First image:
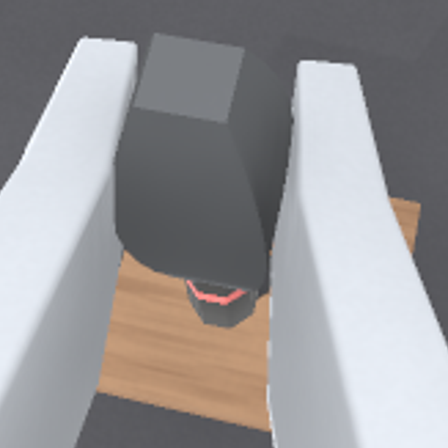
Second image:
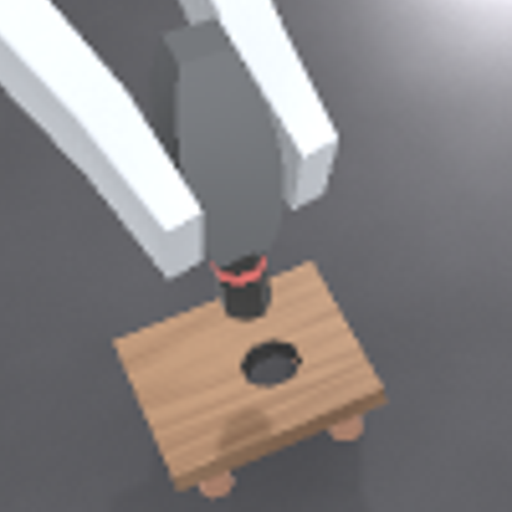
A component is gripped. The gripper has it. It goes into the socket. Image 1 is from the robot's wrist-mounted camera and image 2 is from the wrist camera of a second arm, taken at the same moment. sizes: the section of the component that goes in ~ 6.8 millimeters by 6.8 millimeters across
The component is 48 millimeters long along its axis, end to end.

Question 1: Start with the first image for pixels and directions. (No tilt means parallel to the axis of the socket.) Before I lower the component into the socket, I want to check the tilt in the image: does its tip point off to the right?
Yes
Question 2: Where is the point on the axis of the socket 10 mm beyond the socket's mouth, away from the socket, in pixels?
[236, 238]
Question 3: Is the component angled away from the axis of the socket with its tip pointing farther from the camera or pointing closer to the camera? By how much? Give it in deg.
closer, 2°
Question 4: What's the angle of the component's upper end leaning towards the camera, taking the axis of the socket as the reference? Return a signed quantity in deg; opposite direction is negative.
-2
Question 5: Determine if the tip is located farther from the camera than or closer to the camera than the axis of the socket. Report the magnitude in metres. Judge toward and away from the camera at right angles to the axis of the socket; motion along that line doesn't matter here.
closer, 0.0054 m
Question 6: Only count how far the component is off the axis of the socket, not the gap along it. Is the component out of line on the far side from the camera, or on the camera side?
On the camera side, 5.4 mm.
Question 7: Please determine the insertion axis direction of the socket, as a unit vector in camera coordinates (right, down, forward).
[-0.04, 0.53, 0.85]
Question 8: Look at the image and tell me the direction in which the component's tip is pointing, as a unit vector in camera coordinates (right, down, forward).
[0.03, 0.56, 0.83]
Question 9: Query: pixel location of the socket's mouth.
[235, 268]
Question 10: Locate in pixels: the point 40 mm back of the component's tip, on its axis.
[197, 126]
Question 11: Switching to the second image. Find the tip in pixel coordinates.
[247, 303]
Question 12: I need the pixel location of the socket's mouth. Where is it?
[270, 363]
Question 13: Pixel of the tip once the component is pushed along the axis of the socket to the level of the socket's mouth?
[257, 337]
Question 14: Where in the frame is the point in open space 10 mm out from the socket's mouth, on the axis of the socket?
[257, 318]
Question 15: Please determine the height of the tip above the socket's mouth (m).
0.0077 m
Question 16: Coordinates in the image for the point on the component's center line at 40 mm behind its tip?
[207, 92]
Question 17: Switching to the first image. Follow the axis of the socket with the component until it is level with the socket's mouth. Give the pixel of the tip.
[224, 317]
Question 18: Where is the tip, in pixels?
[224, 295]
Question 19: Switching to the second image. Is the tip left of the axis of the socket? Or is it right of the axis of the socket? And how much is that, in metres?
left, 0.0008 m
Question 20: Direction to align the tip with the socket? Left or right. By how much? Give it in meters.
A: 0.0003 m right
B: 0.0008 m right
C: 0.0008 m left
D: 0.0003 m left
B
